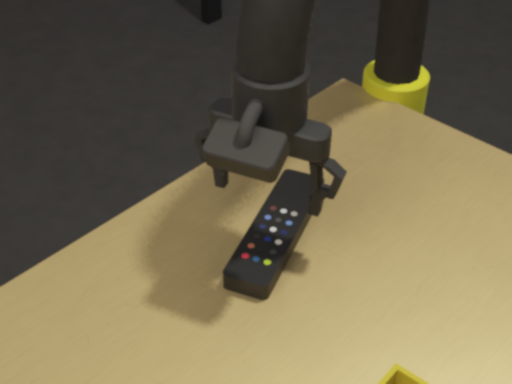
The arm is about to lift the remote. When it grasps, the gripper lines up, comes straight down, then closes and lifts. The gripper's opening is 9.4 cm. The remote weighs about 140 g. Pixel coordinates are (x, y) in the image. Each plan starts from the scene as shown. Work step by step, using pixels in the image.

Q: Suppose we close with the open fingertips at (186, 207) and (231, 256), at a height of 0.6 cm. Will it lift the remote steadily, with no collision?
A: Way in: a finger hits the remote at (237, 247).
Answer: No.

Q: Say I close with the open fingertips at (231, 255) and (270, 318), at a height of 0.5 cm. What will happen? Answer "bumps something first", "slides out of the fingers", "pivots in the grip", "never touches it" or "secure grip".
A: Way in: clear.
The fingers overlap it by 1.5 cm from their tips.
They meet a corner or a slope.
That's too steep for friction to hold.
Answer: slides out of the fingers

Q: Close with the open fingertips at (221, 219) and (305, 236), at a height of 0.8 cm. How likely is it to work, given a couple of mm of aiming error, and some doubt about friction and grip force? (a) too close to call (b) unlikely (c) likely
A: Way in: clear.
The fingers overlap it by 1.2 cm from their tips.
Width at the pads: 4.9 cm
Once gripped, the pads press on it head-on.
Weight: about 140 g
Center of mass: (276, 229), 0.1 cm horizontally from the middle of where it's gripped
The pads can hold that.
Answer: c
